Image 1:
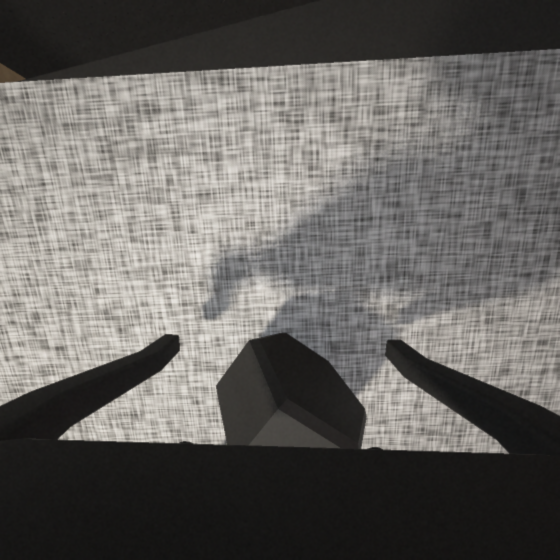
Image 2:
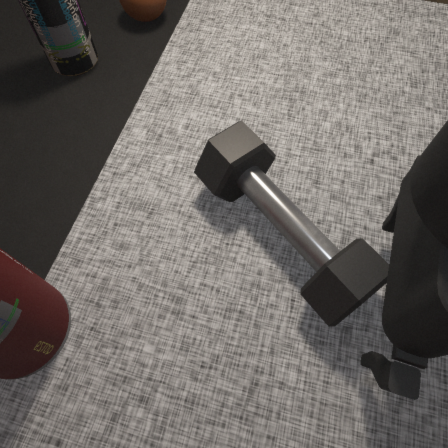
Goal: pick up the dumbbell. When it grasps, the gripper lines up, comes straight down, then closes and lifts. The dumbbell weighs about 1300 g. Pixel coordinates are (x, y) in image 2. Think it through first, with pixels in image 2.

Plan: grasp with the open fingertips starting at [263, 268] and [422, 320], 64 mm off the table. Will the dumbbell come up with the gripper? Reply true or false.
Way in: clear.
Between the pads: nothing. They close 4 mm short of it.
Answer: false
